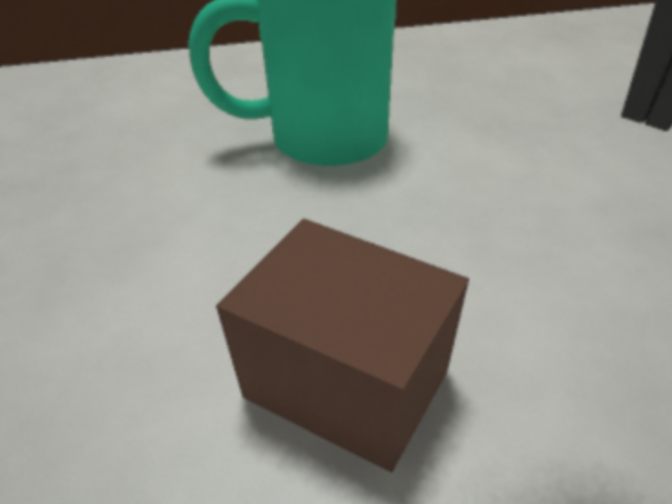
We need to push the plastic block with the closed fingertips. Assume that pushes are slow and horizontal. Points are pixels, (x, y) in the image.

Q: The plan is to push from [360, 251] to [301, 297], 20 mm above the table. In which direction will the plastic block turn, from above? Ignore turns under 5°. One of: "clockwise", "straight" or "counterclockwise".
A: counterclockwise
